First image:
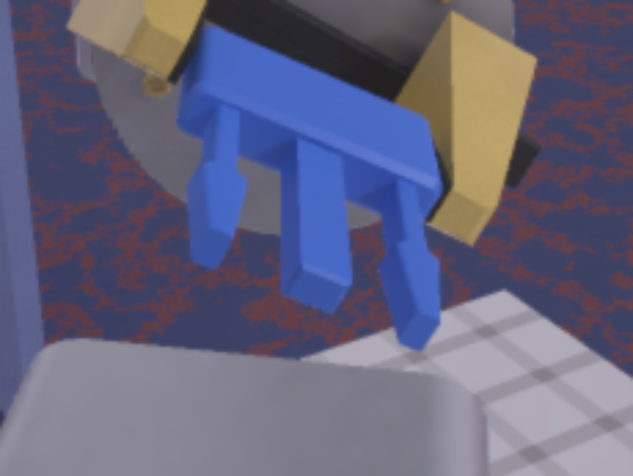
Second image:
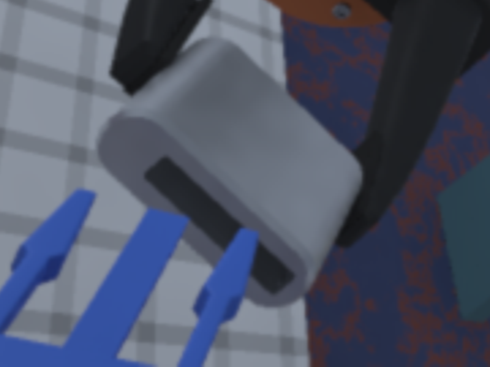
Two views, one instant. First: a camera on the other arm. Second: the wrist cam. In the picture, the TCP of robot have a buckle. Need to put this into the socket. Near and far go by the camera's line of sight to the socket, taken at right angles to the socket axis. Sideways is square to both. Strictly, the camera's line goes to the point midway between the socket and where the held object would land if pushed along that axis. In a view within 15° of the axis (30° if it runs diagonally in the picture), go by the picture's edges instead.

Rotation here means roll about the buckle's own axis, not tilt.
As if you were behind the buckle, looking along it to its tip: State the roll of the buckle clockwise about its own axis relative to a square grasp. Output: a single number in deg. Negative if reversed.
3
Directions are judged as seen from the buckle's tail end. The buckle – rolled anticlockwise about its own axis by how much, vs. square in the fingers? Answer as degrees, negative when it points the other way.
-3
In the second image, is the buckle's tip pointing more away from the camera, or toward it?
away
